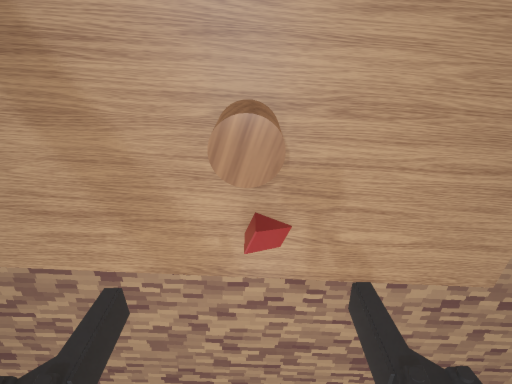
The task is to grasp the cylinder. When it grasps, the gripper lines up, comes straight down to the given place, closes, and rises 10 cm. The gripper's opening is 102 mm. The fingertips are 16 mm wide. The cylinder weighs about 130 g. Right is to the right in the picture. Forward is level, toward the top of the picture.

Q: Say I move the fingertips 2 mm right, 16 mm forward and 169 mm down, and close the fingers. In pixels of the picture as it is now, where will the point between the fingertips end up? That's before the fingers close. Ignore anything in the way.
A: (248, 147)

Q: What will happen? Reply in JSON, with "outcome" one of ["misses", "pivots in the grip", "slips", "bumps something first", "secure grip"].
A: {"outcome": "secure grip"}

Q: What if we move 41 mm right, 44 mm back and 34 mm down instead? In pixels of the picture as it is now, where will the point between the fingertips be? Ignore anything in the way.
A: (307, 306)

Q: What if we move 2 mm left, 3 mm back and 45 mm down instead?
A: (238, 243)
